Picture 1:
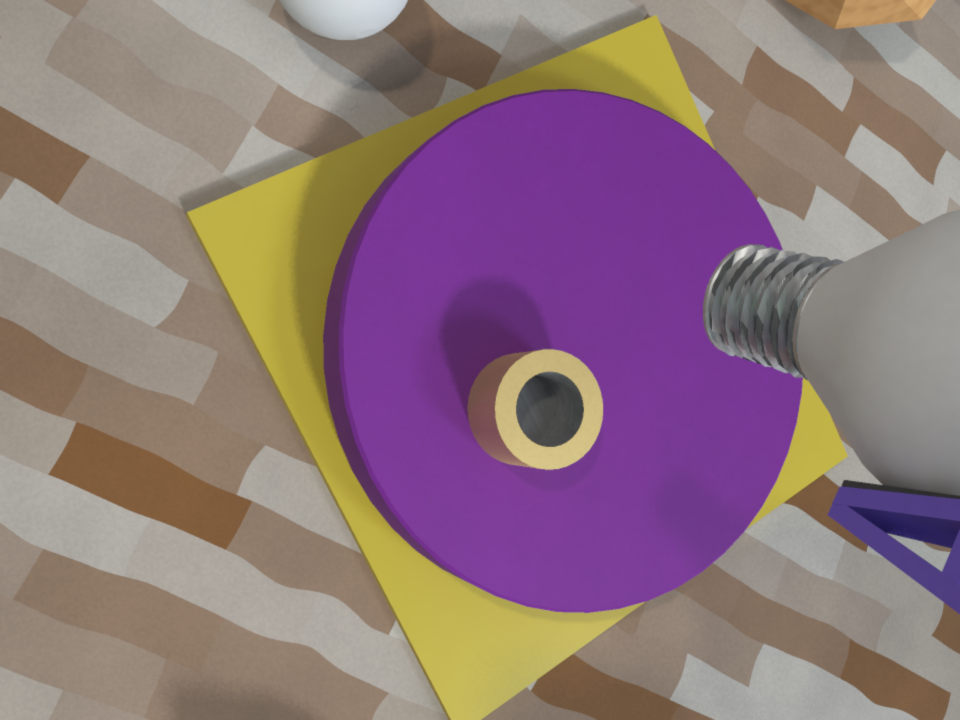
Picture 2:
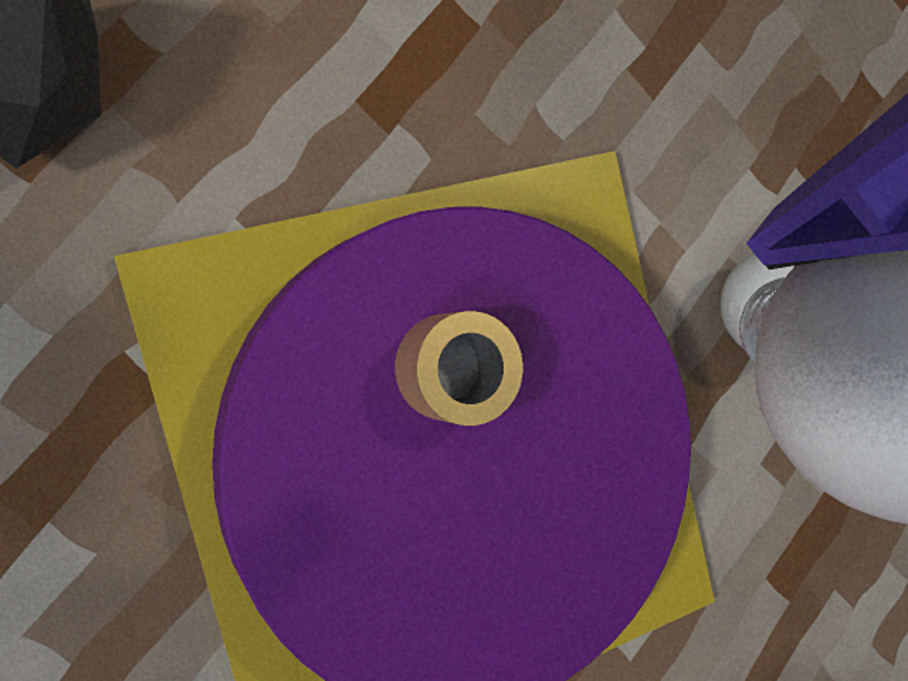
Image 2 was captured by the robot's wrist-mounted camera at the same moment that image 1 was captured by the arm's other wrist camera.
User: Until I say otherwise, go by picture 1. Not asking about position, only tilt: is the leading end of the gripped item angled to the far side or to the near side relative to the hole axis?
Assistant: Near side

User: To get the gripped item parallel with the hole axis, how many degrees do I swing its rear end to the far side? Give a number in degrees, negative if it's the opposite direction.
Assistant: -12

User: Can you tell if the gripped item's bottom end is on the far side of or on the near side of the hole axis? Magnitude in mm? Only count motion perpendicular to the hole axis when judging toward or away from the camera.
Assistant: 9.6 mm to the near side

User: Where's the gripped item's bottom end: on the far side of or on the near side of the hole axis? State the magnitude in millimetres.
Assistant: 9.6 mm to the near side

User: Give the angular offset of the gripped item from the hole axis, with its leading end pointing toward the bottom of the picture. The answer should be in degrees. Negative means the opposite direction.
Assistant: -18

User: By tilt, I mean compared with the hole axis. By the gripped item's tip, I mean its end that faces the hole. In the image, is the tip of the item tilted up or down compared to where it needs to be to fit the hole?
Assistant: up

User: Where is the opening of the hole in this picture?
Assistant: (550, 409)

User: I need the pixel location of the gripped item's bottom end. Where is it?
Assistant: (739, 298)

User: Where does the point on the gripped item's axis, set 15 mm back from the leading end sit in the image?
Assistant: (846, 326)

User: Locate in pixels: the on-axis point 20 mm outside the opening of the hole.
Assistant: (599, 409)

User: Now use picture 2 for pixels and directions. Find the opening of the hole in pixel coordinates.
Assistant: (471, 368)

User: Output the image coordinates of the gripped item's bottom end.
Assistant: (787, 325)

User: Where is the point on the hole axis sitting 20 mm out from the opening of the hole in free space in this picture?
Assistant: (512, 370)

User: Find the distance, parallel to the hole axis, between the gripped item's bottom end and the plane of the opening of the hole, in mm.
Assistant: 74.0 mm

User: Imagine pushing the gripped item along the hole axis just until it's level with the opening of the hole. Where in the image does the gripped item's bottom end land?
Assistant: (538, 333)

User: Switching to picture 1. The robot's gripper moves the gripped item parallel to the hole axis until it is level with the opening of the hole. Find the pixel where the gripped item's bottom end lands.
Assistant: (500, 339)
